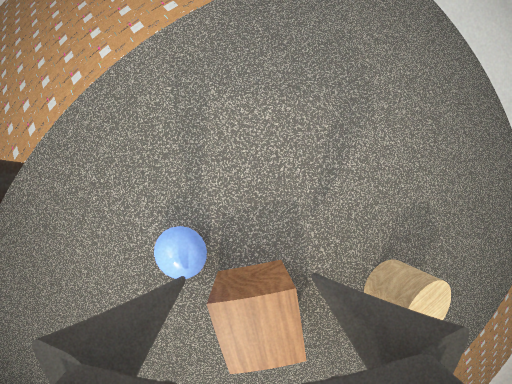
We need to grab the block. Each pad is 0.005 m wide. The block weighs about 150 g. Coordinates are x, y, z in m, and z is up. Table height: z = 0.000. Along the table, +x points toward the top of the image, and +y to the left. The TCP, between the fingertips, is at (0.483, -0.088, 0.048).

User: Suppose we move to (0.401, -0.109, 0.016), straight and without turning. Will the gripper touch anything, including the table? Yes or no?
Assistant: No

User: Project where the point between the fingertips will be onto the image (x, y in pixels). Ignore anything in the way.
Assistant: (272, 343)

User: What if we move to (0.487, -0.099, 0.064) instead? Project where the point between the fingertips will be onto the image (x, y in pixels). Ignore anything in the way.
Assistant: (267, 282)

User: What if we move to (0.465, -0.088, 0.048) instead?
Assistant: (248, 302)

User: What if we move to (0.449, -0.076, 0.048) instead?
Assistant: (233, 320)

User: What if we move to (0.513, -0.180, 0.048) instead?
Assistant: (373, 231)

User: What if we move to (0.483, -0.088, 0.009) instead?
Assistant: (248, 262)

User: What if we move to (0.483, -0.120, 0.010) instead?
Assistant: (285, 262)

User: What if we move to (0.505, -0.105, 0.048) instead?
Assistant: (274, 248)
